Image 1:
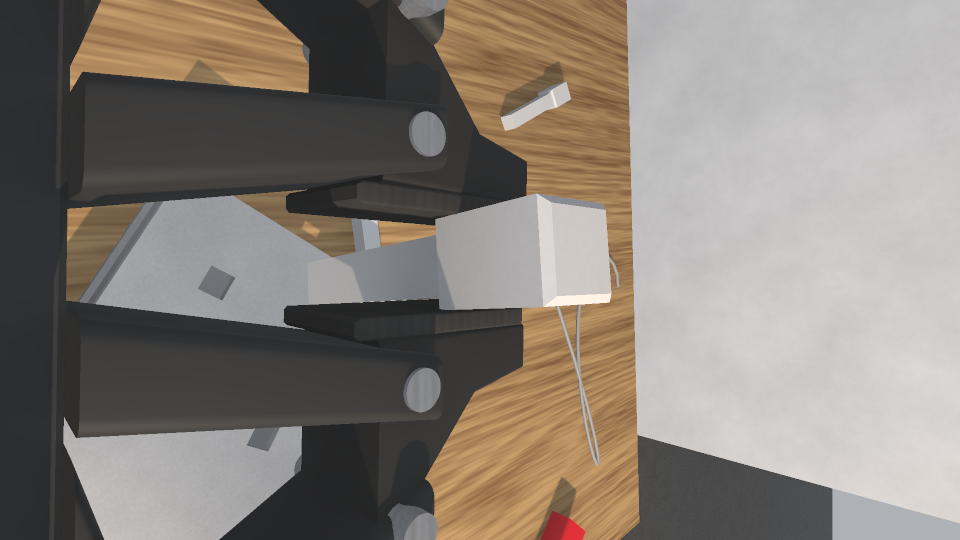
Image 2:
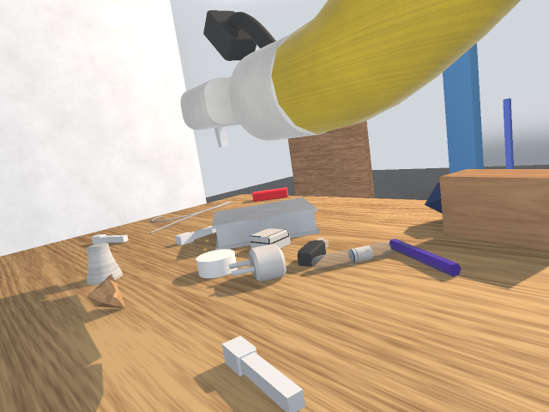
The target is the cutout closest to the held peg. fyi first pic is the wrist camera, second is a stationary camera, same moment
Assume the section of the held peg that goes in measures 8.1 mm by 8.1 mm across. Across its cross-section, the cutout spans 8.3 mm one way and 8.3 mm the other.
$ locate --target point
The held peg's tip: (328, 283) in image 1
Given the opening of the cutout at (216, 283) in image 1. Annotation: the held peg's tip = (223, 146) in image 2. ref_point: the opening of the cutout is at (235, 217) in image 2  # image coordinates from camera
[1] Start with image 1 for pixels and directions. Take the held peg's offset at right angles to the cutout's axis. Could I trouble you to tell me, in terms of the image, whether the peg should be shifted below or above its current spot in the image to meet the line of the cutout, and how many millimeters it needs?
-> Below, 3 mm
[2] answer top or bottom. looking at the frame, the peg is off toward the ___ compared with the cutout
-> top
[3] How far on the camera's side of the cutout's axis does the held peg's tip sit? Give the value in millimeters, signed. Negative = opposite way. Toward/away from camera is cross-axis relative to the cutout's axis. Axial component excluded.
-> +7
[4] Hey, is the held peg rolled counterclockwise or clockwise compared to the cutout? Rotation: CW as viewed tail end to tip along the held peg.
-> Counterclockwise
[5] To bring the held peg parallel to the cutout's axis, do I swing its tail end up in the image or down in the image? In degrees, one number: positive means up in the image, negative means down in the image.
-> -5
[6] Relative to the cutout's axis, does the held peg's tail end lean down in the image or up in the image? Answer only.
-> Up
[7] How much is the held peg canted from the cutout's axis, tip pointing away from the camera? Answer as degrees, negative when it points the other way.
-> +4
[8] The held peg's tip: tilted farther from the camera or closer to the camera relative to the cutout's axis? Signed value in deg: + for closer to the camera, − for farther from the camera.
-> -4
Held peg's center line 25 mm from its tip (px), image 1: (398, 274)
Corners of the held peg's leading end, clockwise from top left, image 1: (307, 262), (346, 263), (347, 303), (308, 305)
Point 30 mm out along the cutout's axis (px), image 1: (254, 287)
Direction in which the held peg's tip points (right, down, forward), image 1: [-0.66, 0.09, 0.75]
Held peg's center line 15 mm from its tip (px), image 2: (220, 132)
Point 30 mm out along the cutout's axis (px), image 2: (231, 192)
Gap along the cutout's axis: 82 mm
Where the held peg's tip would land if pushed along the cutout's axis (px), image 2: (235, 218)
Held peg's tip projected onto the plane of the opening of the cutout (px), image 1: (195, 272)
